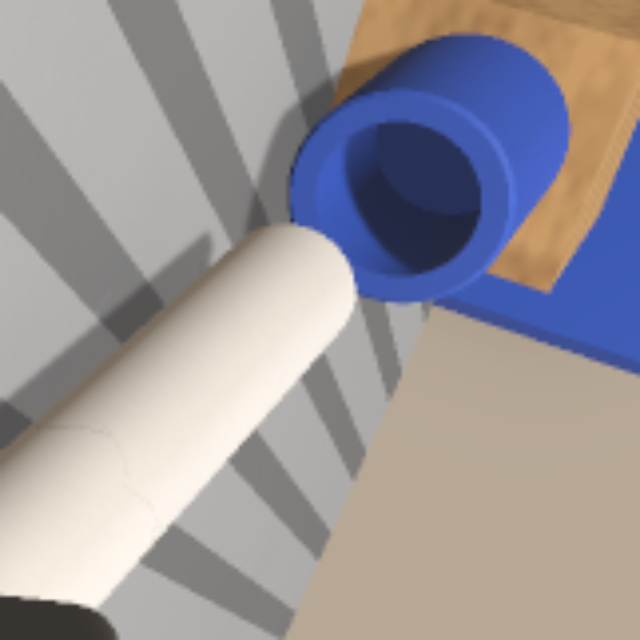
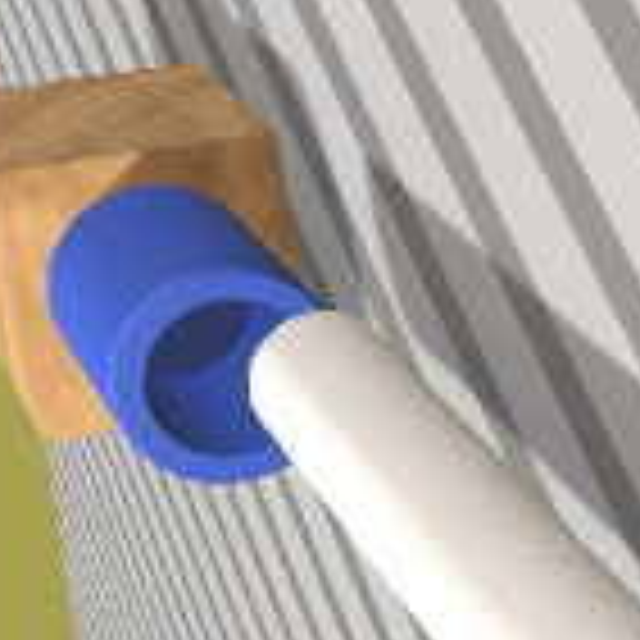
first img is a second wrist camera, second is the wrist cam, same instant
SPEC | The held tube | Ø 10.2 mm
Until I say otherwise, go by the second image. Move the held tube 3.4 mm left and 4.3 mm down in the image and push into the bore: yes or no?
Yes. It's already straight, so go ahead.
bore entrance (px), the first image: (396, 200)
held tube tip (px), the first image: (287, 288)
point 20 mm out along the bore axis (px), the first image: (325, 274)
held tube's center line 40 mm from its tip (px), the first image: (87, 488)
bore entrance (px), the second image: (232, 379)
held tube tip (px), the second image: (322, 379)
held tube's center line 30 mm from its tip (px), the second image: (472, 549)
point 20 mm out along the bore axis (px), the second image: (310, 478)
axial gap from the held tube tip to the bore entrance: 14.1 mm
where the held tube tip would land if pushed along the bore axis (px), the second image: (266, 316)
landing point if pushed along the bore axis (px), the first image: (338, 236)
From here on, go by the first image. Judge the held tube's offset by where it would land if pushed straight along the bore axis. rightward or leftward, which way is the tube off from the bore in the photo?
leftward
